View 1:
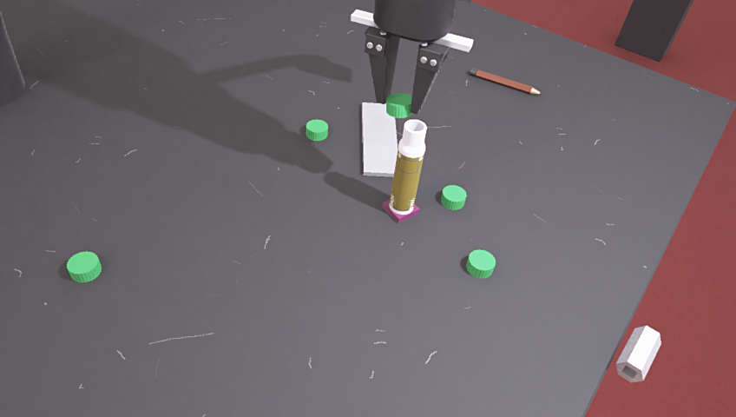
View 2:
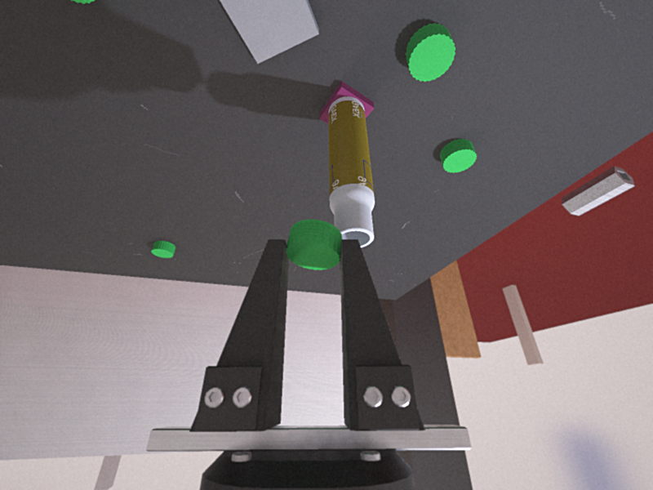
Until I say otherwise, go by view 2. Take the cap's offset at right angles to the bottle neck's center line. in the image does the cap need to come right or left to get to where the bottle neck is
right
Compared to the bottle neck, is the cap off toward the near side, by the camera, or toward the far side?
Toward the near side, 11 mm.
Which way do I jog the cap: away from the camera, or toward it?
away
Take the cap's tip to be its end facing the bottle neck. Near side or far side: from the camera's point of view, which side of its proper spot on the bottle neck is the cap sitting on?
Near side
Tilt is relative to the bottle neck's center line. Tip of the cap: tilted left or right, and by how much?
Right by 7°
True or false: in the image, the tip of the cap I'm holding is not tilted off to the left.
True
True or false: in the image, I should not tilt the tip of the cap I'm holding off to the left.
False
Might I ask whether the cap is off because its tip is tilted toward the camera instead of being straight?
No
